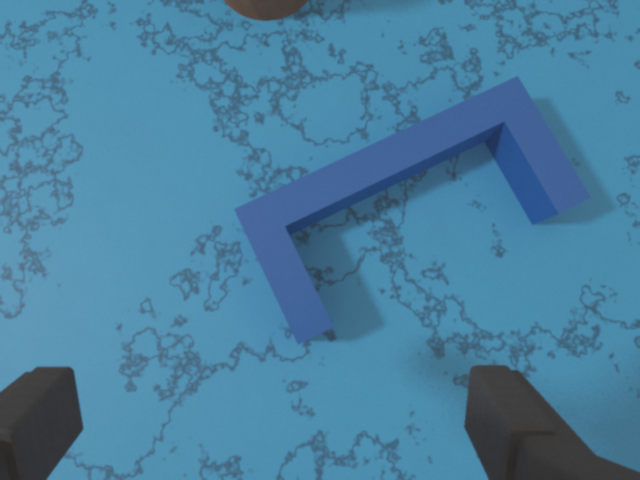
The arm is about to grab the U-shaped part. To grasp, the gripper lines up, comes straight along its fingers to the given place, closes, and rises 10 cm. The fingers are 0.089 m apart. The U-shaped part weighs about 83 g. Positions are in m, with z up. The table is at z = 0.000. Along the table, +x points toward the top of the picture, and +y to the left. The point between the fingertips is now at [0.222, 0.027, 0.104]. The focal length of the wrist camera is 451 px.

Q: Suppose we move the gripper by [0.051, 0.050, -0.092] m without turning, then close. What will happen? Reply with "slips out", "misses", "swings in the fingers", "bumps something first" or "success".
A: bumps something first

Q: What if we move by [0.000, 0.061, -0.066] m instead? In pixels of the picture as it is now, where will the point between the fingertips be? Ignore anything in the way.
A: [127, 365]

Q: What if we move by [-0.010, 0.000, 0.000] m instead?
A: [272, 445]
